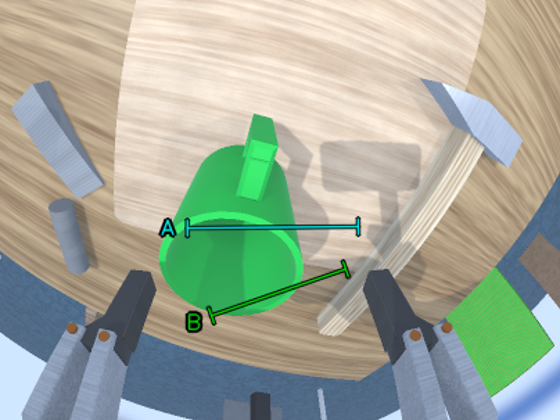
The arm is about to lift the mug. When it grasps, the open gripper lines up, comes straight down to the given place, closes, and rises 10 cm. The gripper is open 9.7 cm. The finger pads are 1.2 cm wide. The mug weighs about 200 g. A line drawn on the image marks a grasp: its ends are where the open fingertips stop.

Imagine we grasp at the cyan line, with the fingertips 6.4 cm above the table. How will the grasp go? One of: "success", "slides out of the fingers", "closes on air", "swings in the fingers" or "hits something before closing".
hits something before closing
